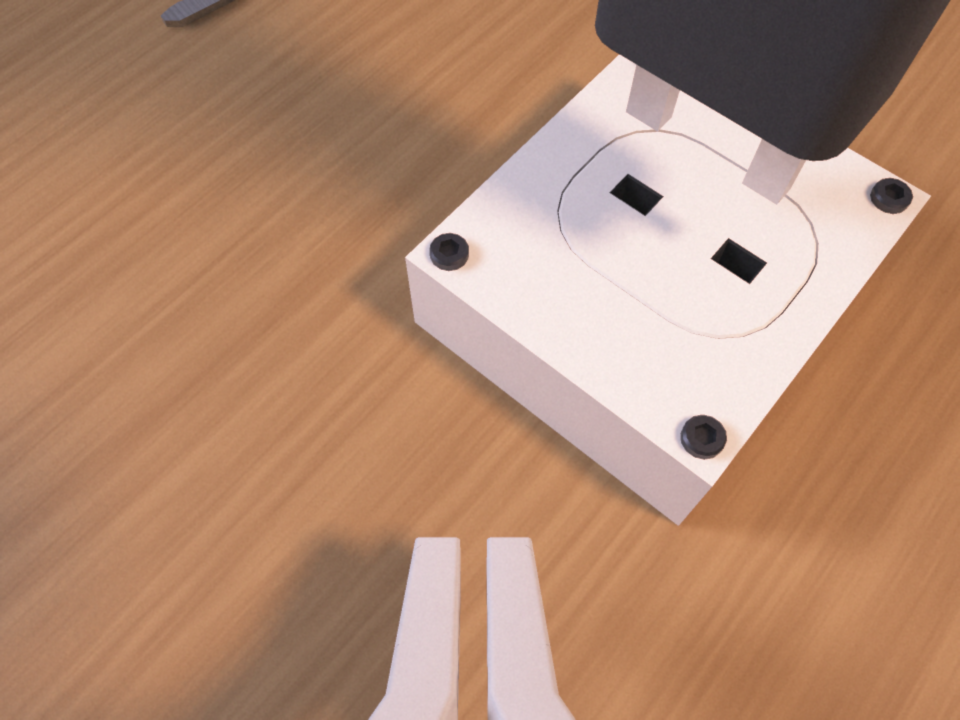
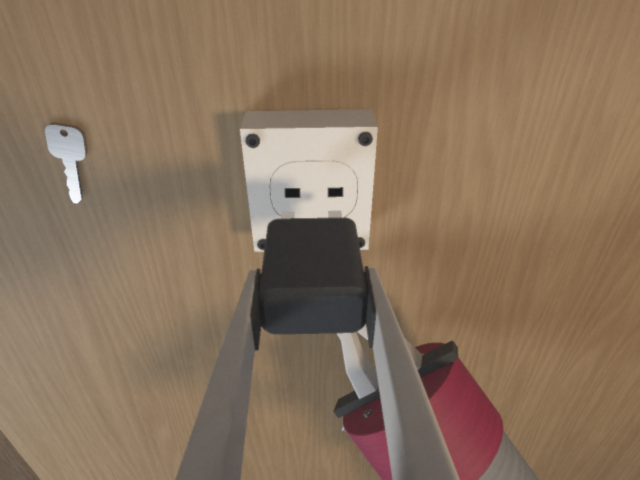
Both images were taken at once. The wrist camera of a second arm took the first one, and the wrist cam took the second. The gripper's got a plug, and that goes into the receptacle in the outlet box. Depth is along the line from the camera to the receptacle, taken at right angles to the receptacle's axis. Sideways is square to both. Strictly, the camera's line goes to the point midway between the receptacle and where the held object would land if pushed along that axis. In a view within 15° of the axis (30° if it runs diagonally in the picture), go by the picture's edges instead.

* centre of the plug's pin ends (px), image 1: (705, 151)
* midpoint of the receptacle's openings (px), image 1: (686, 226)
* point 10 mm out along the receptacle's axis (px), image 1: (700, 192)
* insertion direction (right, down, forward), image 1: [0.00, 0.44, 0.90]
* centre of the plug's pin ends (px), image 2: (311, 214)
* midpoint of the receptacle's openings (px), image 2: (314, 192)
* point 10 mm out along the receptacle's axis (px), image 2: (314, 202)
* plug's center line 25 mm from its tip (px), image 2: (312, 245)
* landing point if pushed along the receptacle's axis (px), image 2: (311, 193)
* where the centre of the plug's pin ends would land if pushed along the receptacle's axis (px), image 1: (678, 223)
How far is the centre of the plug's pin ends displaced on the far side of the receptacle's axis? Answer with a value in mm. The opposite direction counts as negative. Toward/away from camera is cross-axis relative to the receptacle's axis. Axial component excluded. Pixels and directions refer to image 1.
0.1
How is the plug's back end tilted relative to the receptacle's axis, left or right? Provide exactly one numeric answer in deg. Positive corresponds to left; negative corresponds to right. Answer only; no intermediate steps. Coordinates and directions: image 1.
0
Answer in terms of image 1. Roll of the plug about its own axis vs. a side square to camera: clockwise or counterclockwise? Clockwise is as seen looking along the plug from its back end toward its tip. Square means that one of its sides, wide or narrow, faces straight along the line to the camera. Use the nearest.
clockwise
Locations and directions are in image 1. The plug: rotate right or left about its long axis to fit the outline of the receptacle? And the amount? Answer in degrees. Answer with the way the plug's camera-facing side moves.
0°
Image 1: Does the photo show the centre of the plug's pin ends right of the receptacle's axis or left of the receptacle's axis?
left
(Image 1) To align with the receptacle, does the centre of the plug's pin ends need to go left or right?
right
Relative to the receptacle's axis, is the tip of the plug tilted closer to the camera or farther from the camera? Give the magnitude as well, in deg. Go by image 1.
0°
